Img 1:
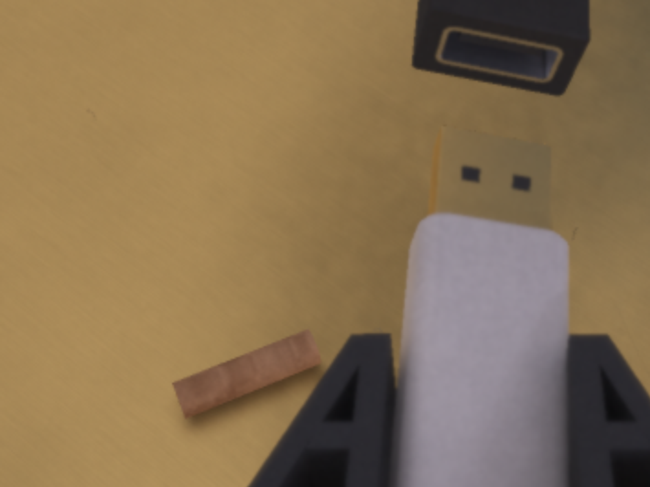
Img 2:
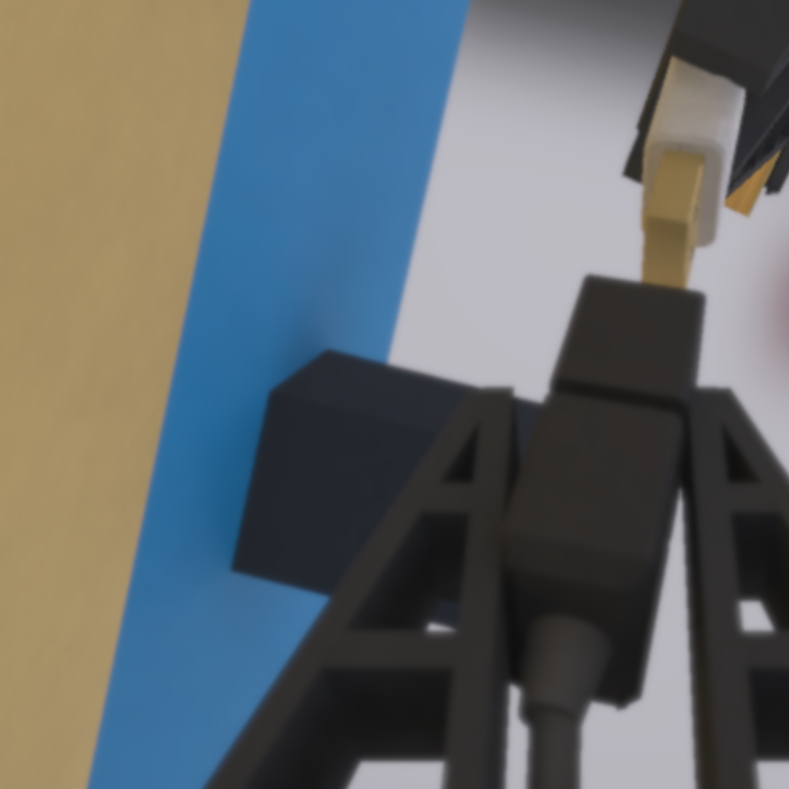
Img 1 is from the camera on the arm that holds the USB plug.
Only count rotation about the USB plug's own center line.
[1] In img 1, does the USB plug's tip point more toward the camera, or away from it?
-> Away
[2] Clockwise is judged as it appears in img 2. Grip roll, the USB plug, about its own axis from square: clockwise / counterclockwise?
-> Counterclockwise
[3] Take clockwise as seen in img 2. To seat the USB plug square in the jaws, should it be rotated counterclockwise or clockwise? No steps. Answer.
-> Clockwise
